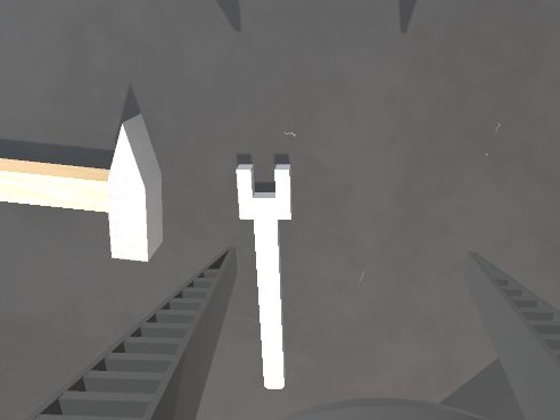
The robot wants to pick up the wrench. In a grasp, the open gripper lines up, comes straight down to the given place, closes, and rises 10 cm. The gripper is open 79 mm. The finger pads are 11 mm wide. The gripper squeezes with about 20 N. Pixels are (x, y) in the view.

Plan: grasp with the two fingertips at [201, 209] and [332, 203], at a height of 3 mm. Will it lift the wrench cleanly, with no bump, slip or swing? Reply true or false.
true
